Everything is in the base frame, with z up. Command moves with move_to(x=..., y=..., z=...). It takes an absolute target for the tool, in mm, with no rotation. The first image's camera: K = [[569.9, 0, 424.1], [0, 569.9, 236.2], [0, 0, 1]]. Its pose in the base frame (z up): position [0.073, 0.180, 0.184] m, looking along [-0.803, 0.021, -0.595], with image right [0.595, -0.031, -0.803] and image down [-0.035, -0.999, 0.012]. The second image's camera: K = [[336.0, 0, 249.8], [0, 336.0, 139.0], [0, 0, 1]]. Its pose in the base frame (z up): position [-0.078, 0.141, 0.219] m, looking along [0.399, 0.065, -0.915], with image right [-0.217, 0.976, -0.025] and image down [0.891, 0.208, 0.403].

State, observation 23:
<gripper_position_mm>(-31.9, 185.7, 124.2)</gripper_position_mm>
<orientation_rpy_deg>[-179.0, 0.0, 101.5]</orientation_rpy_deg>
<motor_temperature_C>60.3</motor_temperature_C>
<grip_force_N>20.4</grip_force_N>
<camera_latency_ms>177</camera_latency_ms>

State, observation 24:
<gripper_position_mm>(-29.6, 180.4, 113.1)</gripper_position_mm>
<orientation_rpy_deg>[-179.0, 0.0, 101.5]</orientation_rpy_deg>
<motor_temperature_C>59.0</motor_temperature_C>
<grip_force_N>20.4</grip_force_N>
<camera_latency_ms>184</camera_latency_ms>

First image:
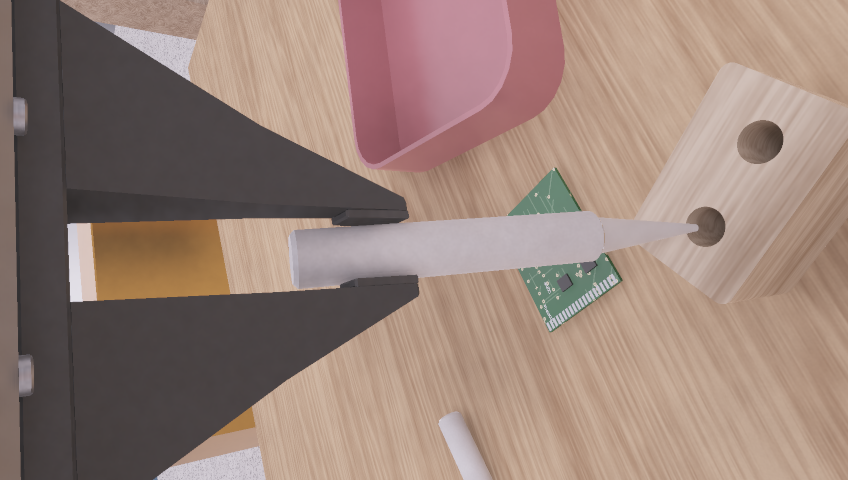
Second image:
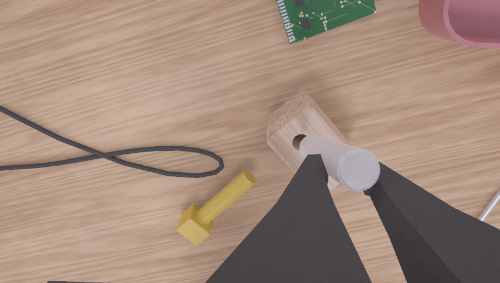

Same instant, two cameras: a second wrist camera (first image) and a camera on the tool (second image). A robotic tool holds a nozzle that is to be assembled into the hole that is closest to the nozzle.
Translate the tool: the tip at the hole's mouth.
move_to(x=-28.5, y=180.6, z=110.6)
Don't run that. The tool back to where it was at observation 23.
move_to(x=-31.9, y=185.7, z=124.2)
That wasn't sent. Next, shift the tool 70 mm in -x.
move_to(x=-99.6, y=180.4, z=113.1)
